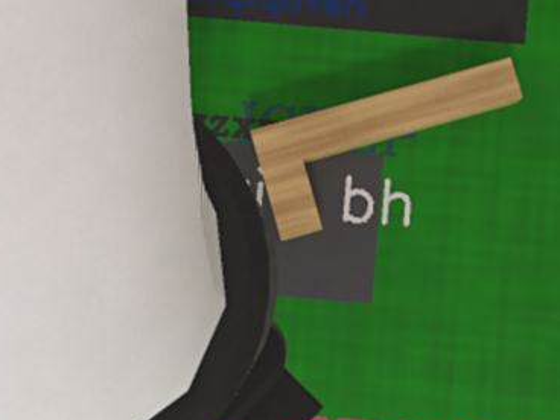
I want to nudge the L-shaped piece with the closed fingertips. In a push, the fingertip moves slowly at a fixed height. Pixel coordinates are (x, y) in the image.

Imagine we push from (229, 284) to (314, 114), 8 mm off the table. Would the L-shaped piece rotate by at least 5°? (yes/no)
yes
